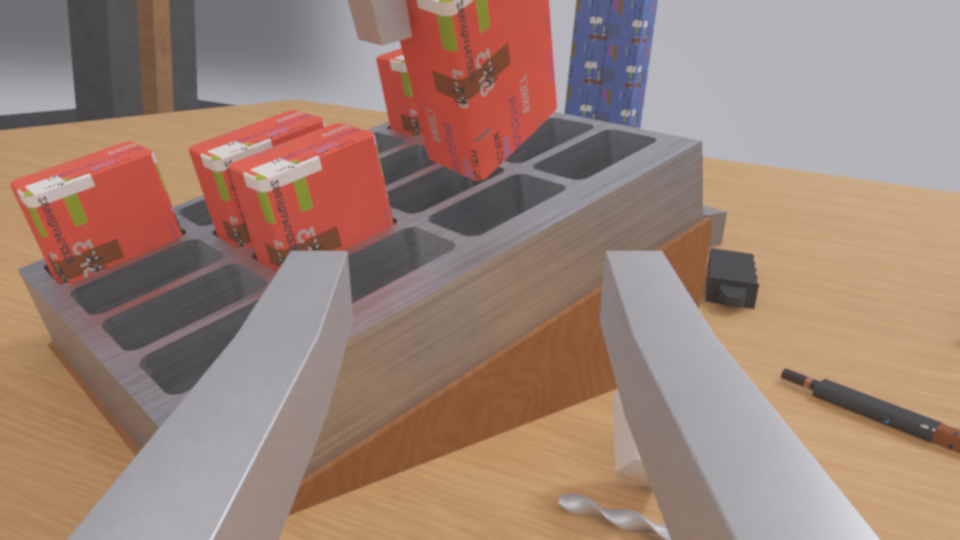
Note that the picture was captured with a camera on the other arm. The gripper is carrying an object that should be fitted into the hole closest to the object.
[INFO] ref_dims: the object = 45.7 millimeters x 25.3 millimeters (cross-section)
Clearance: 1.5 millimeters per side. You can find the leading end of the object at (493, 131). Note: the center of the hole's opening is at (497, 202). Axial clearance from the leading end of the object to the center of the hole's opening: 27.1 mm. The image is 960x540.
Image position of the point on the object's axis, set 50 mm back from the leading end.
(473, 4)

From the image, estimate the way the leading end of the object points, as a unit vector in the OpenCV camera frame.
[0.13, 0.64, 0.76]

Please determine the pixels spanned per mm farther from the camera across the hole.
1.1

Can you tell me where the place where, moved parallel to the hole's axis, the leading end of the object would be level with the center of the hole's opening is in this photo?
(503, 202)

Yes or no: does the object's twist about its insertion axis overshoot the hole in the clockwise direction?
No

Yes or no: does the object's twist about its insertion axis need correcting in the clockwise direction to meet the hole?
Yes

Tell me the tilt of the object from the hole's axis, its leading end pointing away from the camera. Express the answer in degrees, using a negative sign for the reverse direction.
+20.7

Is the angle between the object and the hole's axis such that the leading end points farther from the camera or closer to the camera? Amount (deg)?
Farther, 20.7°
